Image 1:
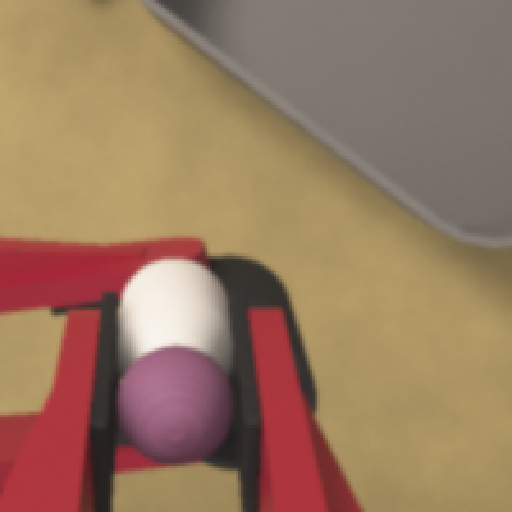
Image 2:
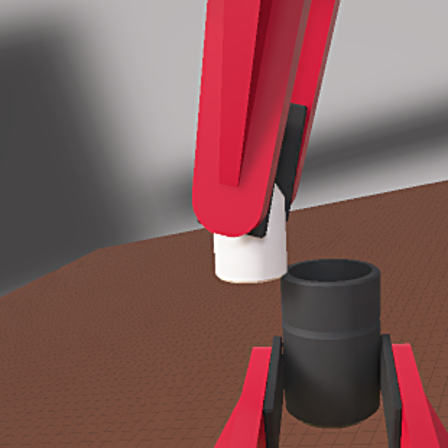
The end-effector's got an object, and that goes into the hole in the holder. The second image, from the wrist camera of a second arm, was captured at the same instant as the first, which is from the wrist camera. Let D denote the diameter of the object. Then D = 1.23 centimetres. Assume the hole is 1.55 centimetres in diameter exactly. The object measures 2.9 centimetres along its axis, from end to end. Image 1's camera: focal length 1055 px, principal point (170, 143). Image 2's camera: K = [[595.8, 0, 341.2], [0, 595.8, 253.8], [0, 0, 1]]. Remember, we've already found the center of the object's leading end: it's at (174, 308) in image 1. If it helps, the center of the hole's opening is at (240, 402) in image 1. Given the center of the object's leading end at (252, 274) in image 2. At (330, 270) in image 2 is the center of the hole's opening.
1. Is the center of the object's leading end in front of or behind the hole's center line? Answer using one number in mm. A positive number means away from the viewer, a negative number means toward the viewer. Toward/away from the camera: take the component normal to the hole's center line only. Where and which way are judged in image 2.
-4.2
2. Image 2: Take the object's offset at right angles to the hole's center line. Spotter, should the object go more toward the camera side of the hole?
No
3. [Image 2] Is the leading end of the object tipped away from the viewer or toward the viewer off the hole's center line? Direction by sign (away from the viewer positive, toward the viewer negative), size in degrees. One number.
0
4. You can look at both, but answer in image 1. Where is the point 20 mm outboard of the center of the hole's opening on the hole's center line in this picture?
(252, 495)
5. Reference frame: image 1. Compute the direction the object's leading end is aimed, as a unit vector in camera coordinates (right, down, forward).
[0.00, -0.23, 0.97]
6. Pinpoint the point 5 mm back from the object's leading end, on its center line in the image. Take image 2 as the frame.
(250, 246)
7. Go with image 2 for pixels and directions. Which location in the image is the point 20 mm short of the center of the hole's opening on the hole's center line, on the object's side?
(328, 160)
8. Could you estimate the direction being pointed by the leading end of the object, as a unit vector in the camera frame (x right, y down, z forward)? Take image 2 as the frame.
[0.01, 0.97, 0.23]
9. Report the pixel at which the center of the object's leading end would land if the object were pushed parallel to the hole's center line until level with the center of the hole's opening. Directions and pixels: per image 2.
(252, 279)
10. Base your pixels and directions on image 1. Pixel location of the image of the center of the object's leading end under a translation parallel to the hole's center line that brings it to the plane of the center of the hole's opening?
(174, 305)
